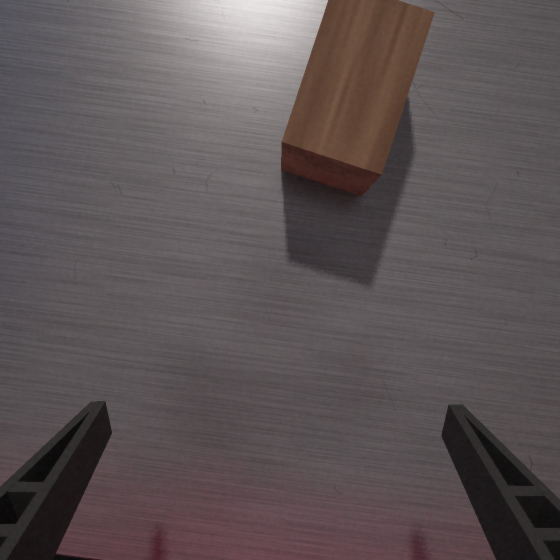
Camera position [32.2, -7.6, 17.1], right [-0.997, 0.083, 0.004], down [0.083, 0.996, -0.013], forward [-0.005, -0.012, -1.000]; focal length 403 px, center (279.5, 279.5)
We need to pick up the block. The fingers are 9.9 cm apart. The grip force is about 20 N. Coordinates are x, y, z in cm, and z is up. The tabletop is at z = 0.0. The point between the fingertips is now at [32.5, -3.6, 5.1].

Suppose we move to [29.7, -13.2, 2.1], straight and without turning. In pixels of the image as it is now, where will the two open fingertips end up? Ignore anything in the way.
[200, 128] and [464, 131]

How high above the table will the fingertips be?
2.1 cm

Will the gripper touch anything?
No

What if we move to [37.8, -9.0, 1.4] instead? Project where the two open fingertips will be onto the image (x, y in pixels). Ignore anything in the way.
[1, 258] and [257, 261]

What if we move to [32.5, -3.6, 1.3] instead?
[150, 386] and [404, 388]

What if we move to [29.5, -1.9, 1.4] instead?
[230, 424] and [486, 426]
